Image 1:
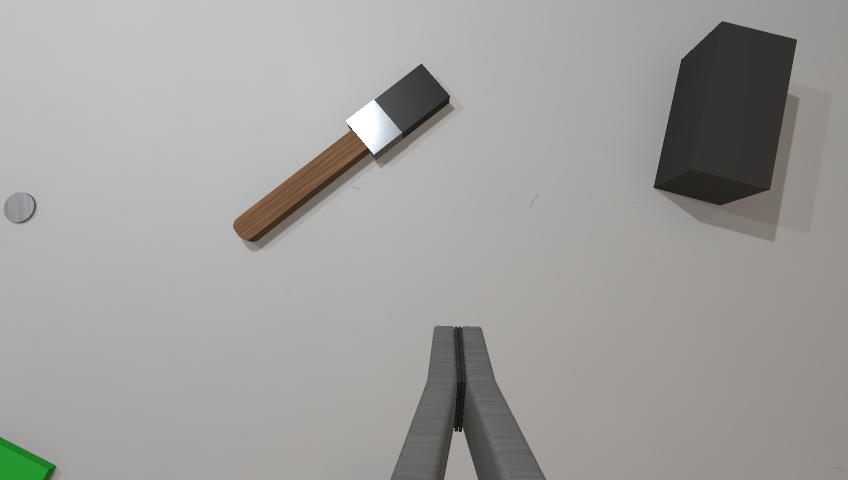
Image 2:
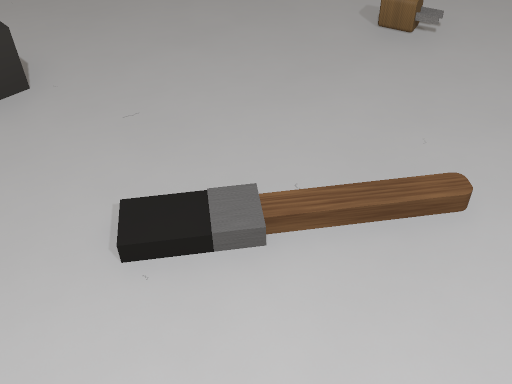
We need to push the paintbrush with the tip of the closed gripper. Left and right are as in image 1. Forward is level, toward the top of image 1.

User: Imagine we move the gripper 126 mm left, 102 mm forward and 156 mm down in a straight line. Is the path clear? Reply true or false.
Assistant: false
